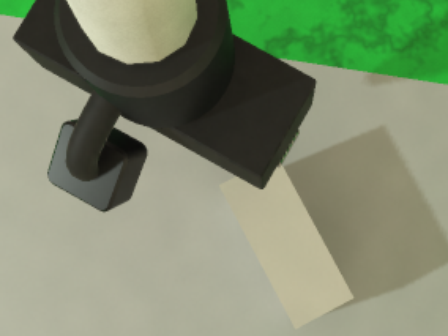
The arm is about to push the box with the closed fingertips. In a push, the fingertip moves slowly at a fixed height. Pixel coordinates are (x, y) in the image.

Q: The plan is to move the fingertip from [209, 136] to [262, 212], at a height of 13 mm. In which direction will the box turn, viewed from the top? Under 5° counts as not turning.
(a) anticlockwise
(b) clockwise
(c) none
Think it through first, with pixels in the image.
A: In the image, it goes mostly down.
The center of mass is at [285, 243].
The push's line passes through the center of mass.
Pushing down, through the center of mass, slides it with almost no turn.
Answer: c
